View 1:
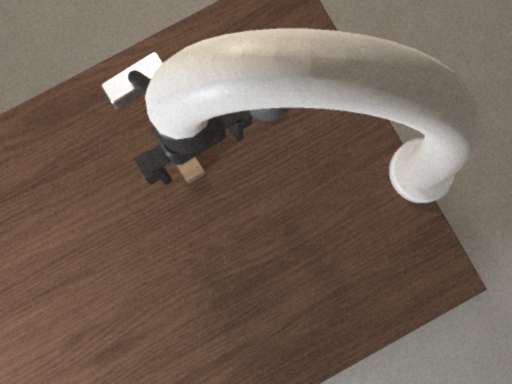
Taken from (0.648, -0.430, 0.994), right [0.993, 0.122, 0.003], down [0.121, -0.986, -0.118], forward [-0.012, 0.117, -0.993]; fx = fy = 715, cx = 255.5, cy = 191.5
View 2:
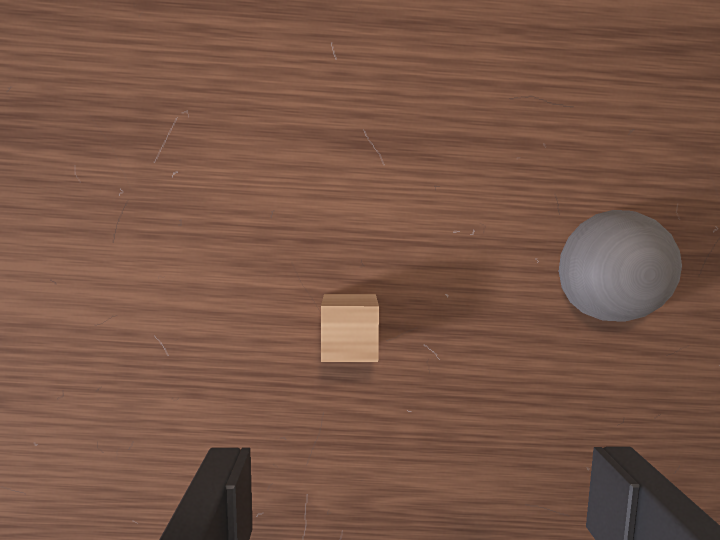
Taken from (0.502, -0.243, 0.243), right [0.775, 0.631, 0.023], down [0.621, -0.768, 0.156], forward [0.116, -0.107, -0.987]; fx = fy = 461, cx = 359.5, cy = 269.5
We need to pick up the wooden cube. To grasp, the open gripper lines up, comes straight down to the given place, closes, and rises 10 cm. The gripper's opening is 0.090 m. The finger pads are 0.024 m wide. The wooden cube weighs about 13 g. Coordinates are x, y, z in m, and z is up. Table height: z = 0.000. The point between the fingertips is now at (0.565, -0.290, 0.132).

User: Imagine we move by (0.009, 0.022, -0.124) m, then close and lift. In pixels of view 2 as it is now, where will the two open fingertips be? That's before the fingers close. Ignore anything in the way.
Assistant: (340, 321) and (509, 322)

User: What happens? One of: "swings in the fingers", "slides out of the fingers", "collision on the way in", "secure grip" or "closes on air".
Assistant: collision on the way in
